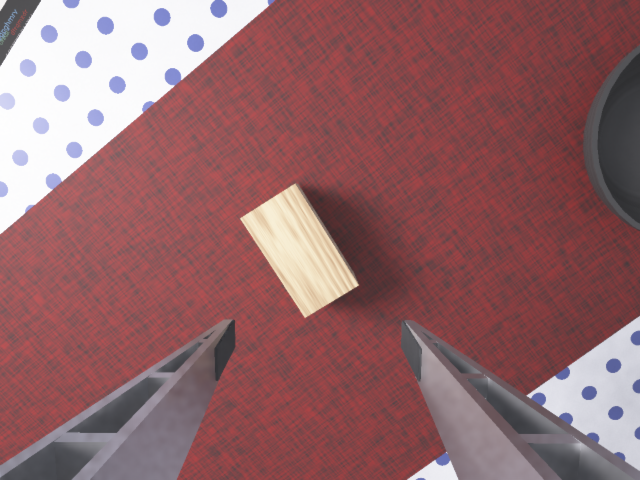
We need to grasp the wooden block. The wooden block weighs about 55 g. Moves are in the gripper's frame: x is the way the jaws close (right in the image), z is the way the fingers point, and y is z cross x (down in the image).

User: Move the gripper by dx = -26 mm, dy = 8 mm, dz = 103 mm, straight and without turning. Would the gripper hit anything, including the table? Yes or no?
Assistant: Yes

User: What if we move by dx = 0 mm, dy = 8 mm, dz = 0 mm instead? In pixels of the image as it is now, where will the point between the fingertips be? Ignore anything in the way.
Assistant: (318, 352)

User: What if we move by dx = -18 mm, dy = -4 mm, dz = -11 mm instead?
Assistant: (271, 334)

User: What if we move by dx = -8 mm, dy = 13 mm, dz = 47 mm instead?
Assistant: (303, 325)

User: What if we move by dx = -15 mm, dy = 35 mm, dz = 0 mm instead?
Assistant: (282, 412)
